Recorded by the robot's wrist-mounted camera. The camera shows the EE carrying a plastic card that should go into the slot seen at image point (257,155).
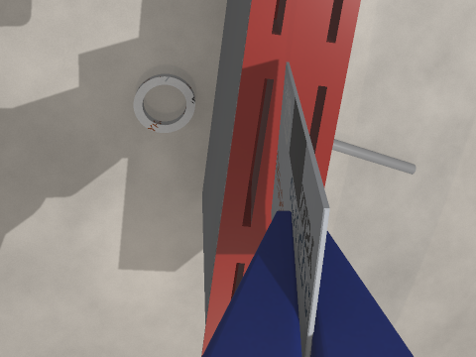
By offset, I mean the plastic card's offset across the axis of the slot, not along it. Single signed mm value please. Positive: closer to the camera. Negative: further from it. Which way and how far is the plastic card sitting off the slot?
8.0

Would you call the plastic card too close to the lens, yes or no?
Yes

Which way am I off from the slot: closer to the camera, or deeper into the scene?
Closer to the camera.

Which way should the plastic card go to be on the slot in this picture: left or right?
left

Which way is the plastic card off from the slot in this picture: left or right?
right

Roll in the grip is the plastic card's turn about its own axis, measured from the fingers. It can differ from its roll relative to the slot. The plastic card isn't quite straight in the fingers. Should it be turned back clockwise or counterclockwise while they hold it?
It should be turned back counterclockwise, 3 degrees.

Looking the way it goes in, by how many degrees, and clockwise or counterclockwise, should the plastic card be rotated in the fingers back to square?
It should be rotated 3° counterclockwise back to square.

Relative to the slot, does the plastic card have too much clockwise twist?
No.
